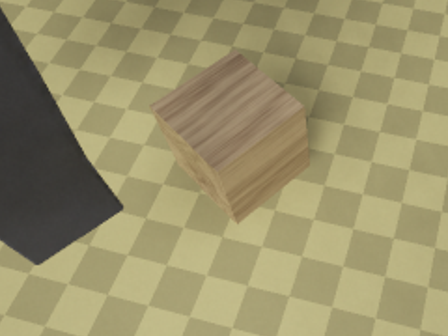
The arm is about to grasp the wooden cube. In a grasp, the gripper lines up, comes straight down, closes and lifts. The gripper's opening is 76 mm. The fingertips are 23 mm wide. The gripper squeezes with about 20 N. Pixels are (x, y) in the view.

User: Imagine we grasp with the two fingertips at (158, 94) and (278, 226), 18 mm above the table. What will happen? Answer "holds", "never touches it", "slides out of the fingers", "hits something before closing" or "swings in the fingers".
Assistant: holds
